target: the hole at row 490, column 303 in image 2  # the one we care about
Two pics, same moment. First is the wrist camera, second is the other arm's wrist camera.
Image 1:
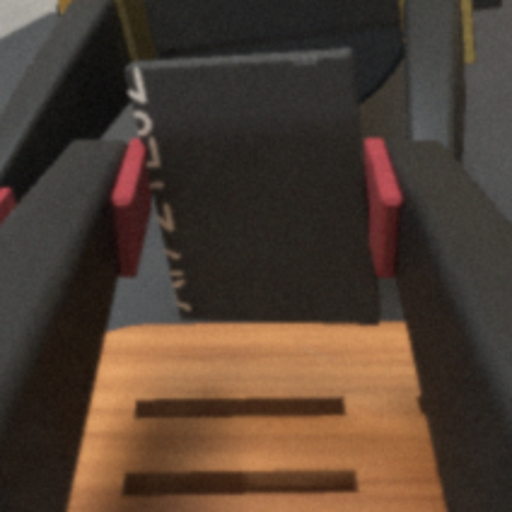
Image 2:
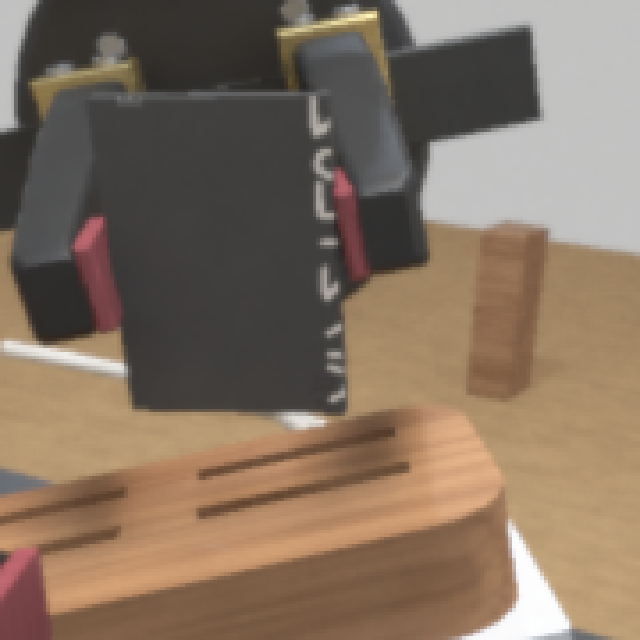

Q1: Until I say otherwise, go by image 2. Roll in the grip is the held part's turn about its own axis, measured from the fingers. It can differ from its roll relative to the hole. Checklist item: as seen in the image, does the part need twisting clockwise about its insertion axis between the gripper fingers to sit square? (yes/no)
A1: No

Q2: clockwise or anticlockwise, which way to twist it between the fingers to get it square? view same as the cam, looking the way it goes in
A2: anticlockwise

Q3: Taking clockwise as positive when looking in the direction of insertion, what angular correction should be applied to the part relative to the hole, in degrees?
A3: -17°

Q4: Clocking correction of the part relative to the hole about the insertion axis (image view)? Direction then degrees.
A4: CCW 17 deg

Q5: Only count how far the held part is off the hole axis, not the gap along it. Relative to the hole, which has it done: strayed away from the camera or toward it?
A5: toward

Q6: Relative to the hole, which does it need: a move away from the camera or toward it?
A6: away

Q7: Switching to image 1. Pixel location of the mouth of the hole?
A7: (240, 407)

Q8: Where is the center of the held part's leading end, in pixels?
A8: (278, 318)

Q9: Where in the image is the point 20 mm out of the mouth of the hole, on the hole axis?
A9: (238, 264)

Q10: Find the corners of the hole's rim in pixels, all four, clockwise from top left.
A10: (135, 399), (343, 396), (346, 415), (132, 418)

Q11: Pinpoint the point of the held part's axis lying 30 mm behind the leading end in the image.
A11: (237, 77)

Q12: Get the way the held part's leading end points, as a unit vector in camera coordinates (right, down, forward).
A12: [0.15, 0.89, 0.42]

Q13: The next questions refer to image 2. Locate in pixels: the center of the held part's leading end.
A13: (240, 410)

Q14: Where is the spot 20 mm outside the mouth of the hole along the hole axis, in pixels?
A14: (262, 322)

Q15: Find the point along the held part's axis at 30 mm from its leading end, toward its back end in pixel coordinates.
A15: (209, 116)

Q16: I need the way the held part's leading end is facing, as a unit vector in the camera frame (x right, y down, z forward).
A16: [0.02, 0.88, 0.47]

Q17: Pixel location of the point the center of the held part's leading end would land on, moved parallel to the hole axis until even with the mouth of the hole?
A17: (265, 505)

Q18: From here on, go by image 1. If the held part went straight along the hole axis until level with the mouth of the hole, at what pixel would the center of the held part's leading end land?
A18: (277, 397)

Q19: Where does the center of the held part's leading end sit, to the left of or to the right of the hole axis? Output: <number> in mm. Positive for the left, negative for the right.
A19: -4.6

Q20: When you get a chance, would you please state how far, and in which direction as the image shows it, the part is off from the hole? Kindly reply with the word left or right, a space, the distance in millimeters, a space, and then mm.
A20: right 4.6 mm
